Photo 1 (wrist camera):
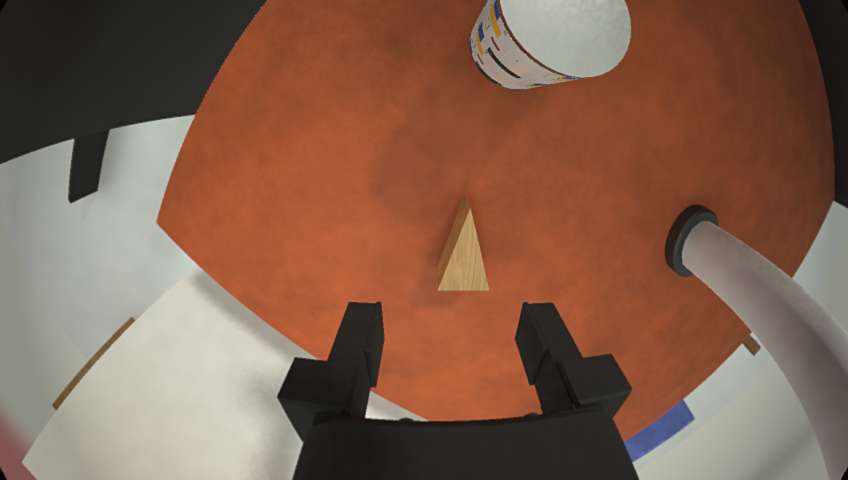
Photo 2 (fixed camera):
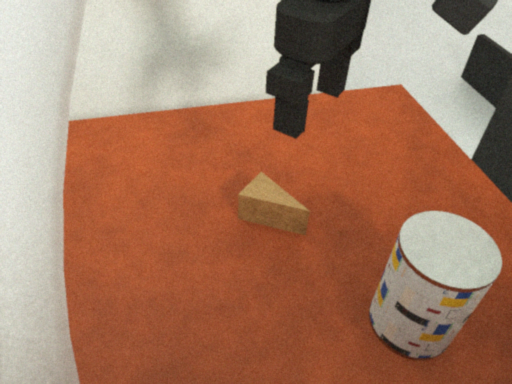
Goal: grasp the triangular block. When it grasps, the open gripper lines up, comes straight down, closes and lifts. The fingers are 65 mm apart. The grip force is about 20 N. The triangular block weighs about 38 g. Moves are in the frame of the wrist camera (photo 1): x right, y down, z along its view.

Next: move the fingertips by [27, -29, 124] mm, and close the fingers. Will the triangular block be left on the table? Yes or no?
No
